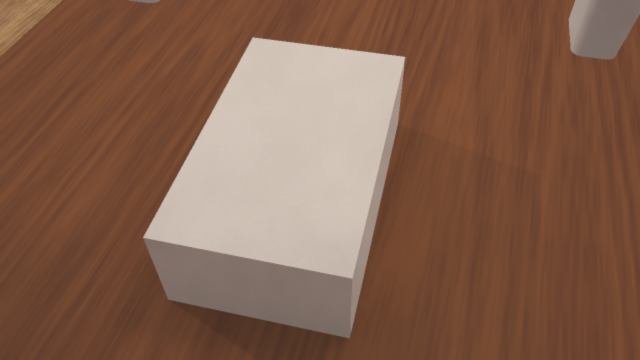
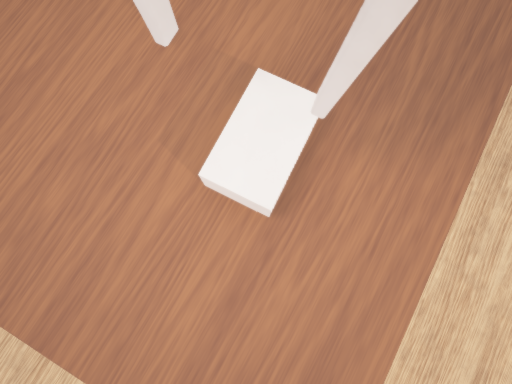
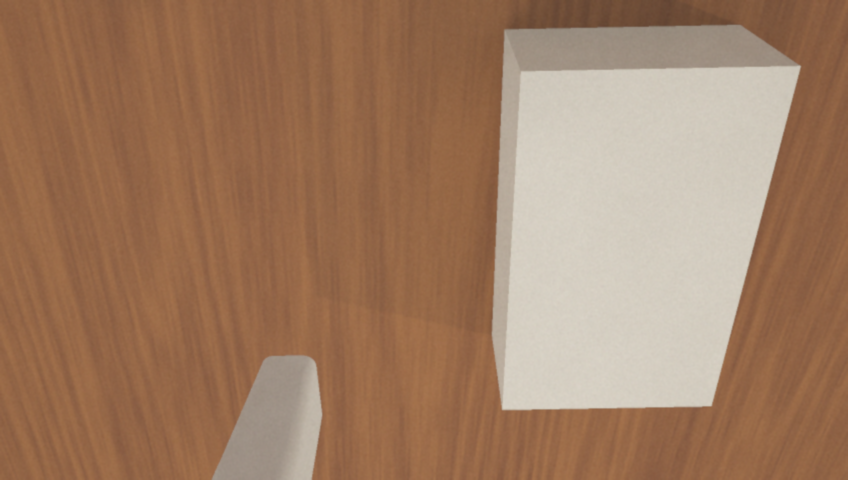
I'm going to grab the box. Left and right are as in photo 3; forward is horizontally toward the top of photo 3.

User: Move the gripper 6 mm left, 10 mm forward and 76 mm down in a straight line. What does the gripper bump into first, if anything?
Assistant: The box
